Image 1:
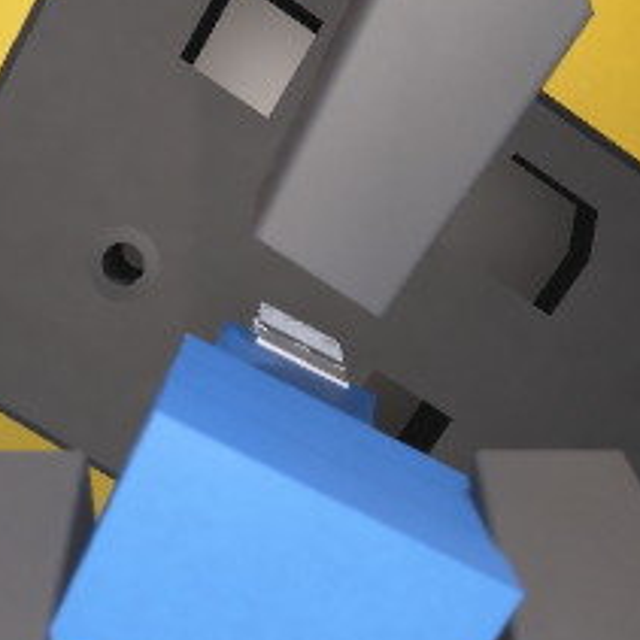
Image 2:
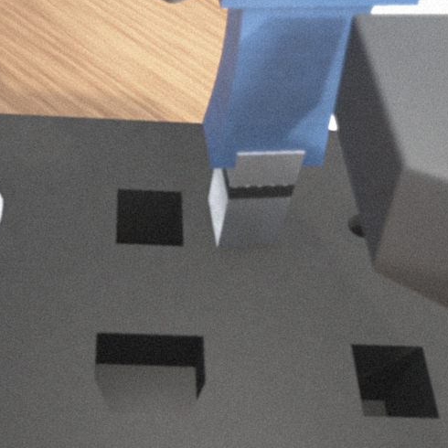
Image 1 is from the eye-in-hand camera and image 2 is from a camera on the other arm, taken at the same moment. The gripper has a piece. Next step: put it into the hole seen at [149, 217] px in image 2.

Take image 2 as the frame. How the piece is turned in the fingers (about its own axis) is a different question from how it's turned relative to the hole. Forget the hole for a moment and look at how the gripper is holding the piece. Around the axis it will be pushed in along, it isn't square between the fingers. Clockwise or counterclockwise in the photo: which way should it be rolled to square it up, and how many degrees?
counterclockwise, 27 degrees
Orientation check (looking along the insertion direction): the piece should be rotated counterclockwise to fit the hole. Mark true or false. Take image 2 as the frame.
False
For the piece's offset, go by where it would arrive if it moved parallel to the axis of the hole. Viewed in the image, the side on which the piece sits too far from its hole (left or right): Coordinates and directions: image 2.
Right
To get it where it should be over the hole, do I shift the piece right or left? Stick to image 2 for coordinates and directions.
left
